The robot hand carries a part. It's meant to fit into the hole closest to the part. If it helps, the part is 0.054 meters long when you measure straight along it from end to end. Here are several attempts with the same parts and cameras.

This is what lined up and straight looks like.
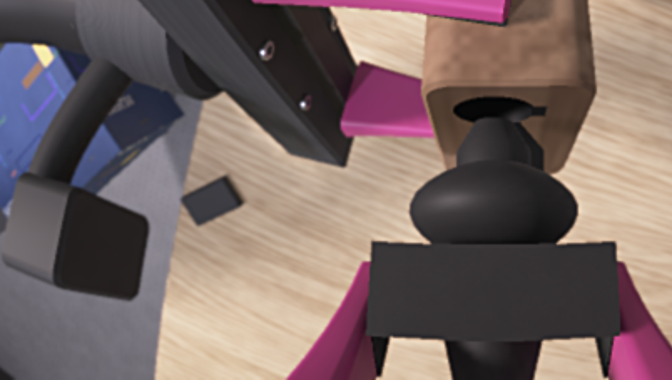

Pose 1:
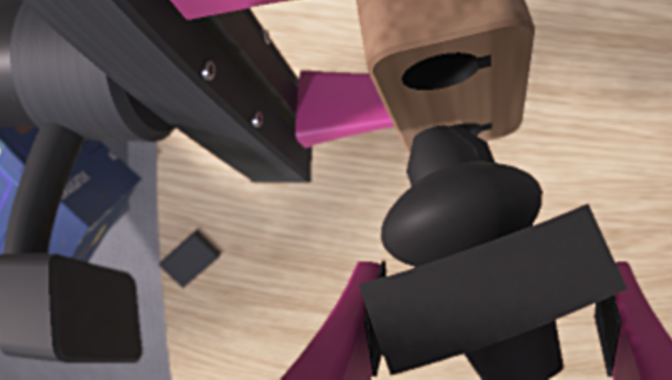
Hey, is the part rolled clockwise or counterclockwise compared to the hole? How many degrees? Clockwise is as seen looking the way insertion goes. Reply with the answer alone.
0 degrees
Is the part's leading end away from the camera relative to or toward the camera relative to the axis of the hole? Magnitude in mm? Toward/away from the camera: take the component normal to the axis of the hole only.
away, 2.7 mm

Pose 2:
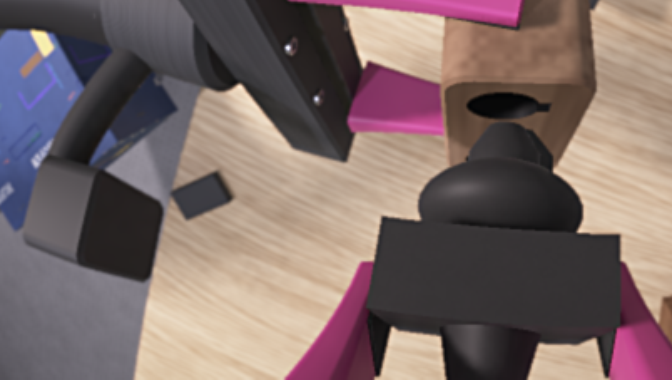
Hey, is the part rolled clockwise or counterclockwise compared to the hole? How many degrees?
counterclockwise, 1 degree
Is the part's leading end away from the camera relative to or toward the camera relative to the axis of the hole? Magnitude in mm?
toward, 7.7 mm
